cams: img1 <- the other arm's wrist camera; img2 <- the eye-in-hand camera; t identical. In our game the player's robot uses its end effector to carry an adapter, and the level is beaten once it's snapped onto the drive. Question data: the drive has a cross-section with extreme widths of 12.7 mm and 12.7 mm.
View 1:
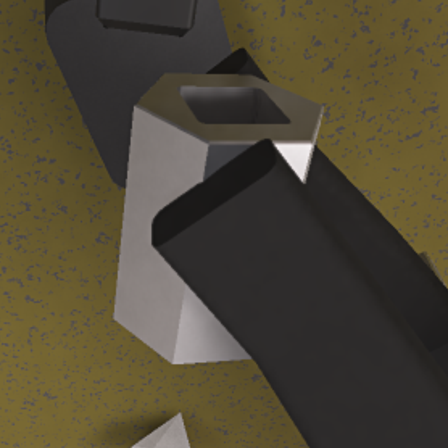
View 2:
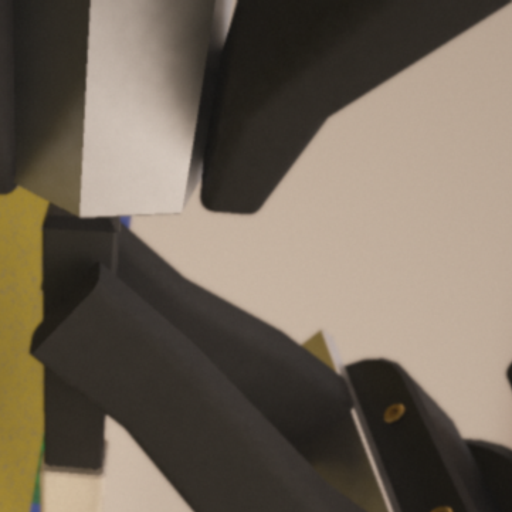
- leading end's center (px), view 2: (110, 182)
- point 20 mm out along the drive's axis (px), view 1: (128, 154)
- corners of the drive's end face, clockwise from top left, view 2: (55, 192), (115, 195), (112, 219), (48, 216)
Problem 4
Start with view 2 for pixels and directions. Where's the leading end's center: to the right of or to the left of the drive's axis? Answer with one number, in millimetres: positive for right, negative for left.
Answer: 4.0
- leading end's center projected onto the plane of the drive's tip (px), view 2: (106, 240)
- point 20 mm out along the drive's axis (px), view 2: (87, 64)
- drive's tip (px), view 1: (143, 20)
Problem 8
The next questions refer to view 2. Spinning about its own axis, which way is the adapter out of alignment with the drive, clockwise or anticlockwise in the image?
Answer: It's out clockwise.
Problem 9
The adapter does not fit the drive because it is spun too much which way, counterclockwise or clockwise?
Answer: clockwise
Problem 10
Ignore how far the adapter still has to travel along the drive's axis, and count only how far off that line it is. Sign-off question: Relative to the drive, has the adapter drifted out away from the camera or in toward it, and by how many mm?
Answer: In toward the camera, 13.6 mm
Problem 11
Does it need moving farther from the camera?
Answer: Yes.
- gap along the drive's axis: 8.4 mm
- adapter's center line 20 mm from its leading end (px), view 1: (210, 229)
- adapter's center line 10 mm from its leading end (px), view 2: (116, 103)
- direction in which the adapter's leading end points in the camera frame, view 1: [0.09, -0.80, -0.59]
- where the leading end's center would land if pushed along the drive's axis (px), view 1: (244, 44)
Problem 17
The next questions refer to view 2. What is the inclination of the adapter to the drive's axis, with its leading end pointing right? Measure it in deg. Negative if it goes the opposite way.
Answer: -1.3
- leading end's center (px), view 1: (232, 104)
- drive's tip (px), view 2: (82, 205)
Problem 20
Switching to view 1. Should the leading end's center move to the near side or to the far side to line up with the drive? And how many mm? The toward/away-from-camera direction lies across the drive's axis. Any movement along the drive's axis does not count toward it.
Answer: 3.6 mm to the far side
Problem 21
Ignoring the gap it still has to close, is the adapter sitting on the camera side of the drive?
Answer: Yes
